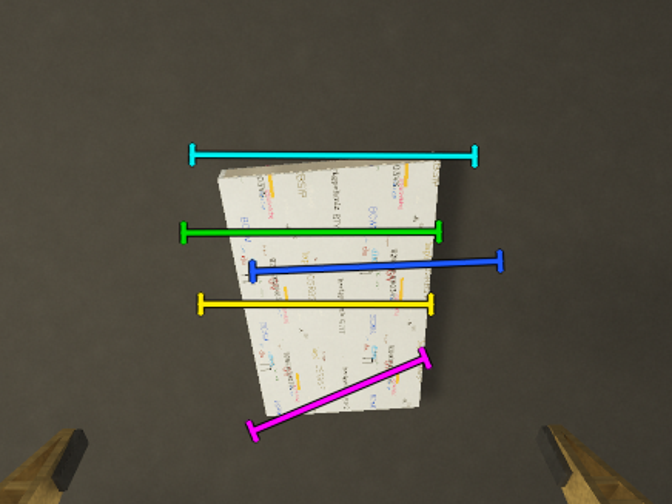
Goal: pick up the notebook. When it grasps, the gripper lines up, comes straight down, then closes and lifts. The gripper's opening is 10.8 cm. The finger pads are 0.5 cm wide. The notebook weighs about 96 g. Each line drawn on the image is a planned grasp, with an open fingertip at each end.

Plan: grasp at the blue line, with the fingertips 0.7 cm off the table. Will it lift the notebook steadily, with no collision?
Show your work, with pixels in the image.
Open fingertips: (252, 271) and (500, 261)
Way in: a finger hits the notebook at (249, 280).
Answer: No.
